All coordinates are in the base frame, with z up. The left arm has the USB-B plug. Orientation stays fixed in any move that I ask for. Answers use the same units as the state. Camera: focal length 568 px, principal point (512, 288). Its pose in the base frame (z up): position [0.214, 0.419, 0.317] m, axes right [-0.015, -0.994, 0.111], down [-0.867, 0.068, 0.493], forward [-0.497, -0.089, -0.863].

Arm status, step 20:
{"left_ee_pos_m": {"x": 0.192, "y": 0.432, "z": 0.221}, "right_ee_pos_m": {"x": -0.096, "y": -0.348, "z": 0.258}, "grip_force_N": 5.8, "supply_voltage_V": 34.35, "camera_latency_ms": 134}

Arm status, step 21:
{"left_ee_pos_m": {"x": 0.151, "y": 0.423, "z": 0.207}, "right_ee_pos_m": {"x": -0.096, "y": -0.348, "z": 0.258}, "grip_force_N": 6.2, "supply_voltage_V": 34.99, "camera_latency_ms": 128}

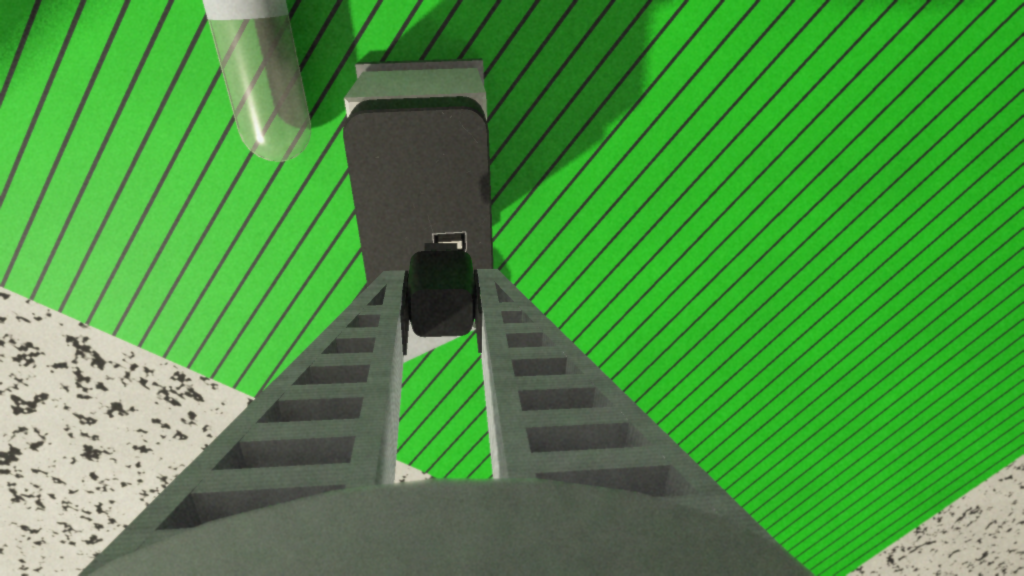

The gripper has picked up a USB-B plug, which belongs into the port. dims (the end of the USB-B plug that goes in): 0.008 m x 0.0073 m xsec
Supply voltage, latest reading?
34.99 V
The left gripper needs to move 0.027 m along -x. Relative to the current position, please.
{"x": -0.027, "y": 0.000, "z": 0.000}
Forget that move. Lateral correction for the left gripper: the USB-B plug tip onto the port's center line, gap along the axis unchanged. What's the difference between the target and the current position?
{"x": -0.005, "y": -0.002, "z": 0.000}
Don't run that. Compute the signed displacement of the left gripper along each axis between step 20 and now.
{"x": -0.041, "y": -0.009, "z": -0.014}
